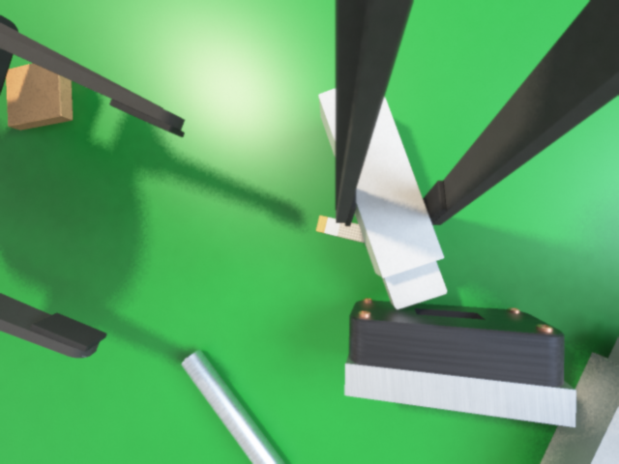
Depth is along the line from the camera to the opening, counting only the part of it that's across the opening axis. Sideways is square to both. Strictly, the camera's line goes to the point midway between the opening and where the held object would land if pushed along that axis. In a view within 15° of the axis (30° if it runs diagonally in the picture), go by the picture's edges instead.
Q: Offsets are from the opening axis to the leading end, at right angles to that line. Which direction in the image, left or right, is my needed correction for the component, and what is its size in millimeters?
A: Right, 10.1 mm
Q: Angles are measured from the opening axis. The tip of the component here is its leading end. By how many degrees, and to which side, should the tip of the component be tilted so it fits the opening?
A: 20° to the left
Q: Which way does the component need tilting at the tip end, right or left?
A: Left
